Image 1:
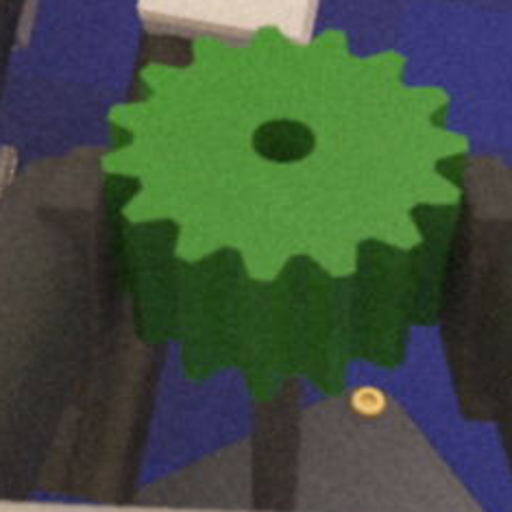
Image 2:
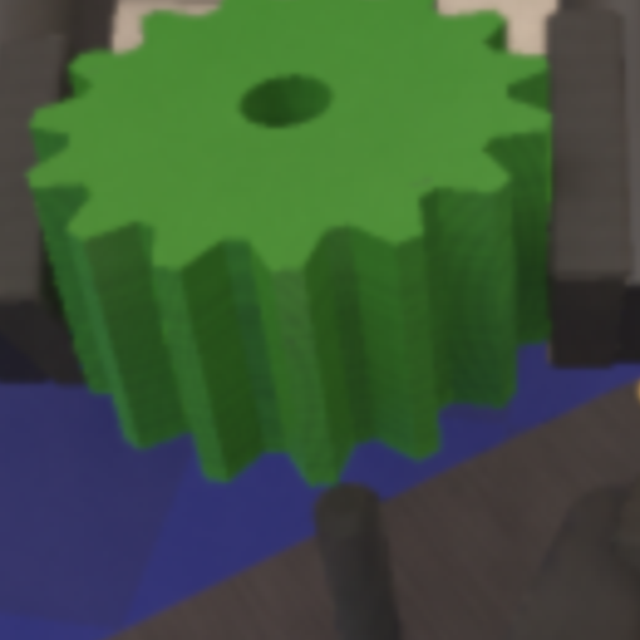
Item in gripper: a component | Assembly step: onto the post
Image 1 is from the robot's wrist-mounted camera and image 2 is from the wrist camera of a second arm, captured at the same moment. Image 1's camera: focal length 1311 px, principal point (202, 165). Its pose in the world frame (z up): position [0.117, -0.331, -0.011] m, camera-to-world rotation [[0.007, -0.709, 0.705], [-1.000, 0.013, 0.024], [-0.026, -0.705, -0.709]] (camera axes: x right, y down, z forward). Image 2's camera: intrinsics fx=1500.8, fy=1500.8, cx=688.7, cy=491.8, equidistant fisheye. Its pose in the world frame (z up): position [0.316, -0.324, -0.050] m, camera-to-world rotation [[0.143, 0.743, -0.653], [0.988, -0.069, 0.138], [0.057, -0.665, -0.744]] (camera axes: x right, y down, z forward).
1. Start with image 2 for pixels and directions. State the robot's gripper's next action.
It's lined up and straight, so slide it straight on.
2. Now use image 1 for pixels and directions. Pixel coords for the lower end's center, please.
(280, 264)
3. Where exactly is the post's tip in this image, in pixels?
(277, 379)
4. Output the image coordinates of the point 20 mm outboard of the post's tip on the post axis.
(280, 283)
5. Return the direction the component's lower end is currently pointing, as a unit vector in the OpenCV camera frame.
[0.03, 0.70, 0.71]
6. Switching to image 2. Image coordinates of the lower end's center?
(315, 308)
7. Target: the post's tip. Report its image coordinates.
(345, 498)
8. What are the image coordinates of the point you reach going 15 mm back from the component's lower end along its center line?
(294, 163)
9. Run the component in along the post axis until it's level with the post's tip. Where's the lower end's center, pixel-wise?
(345, 497)
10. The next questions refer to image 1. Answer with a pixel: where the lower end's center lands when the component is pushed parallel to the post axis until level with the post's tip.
(277, 379)
